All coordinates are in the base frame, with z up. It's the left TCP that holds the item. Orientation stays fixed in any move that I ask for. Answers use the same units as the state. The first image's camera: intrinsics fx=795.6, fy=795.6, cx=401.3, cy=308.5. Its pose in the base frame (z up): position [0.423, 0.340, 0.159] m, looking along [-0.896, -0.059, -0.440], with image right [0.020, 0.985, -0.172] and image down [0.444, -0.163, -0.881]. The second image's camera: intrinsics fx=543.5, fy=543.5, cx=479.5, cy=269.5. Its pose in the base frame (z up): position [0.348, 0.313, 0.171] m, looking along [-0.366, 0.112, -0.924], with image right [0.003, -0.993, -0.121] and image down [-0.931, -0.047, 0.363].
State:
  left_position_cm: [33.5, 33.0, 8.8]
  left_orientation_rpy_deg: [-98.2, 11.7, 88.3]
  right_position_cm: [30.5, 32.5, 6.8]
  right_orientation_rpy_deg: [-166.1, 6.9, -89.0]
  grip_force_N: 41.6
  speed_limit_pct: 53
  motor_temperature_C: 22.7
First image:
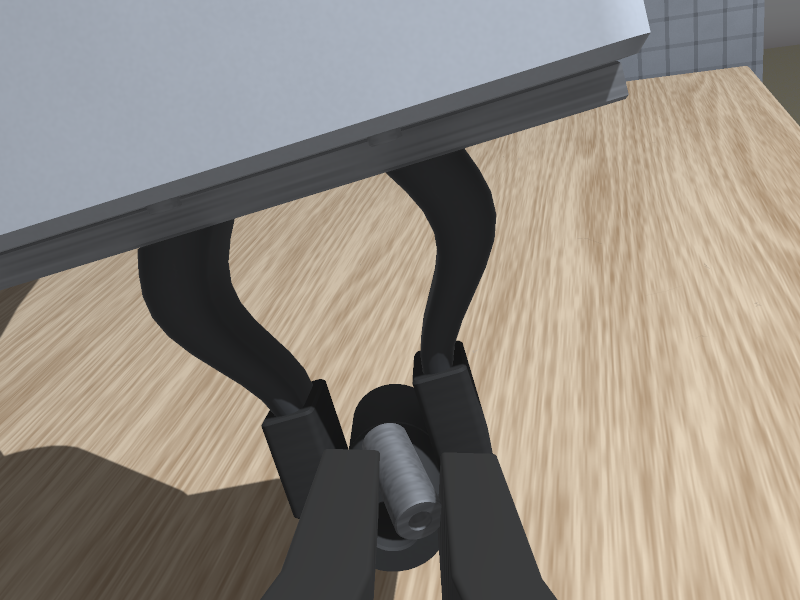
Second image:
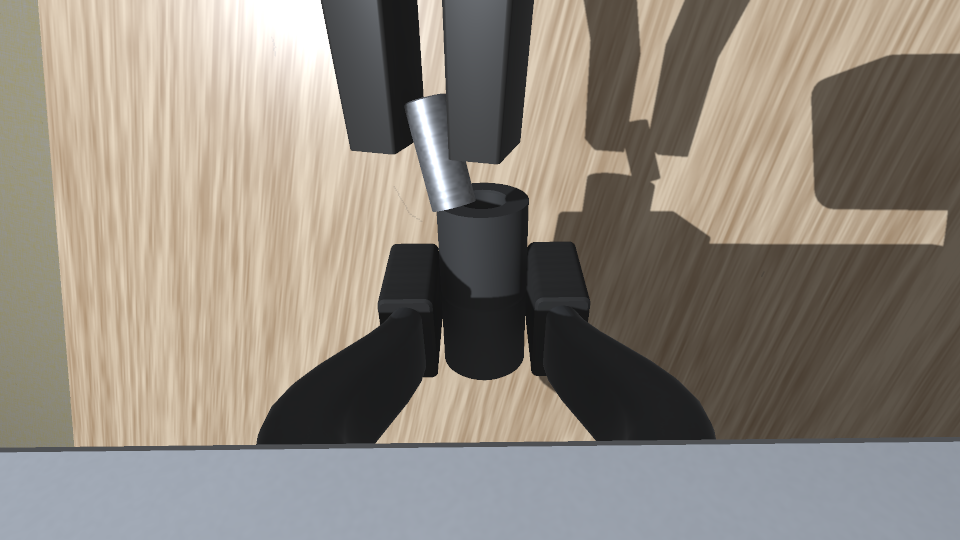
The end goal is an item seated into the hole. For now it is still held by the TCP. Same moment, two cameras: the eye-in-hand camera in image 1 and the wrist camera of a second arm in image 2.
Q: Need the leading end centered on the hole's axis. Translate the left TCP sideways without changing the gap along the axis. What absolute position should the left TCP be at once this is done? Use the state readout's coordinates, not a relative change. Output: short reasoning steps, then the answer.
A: Now at [33.5, 33.0, 8.8]
Move by [0.3, -0.2, -1.8]
x: 33.5 + 0.3 = 33.8
y: 33.0 - 0.2 = 32.8
z: 8.8 - 1.8 = 7.0
Final answer: [33.8, 32.8, 7.0]

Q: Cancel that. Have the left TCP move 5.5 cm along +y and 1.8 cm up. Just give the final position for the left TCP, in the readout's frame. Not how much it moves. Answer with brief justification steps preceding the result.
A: Now at [33.5, 33.0, 8.8]
Move by [0.0, 5.5, 1.8]
x: 33.5 + 0.0 = 33.5
y: 33.0 + 5.5 = 38.5
z: 8.8 + 1.8 = 10.6
Final answer: [33.5, 38.5, 10.6]
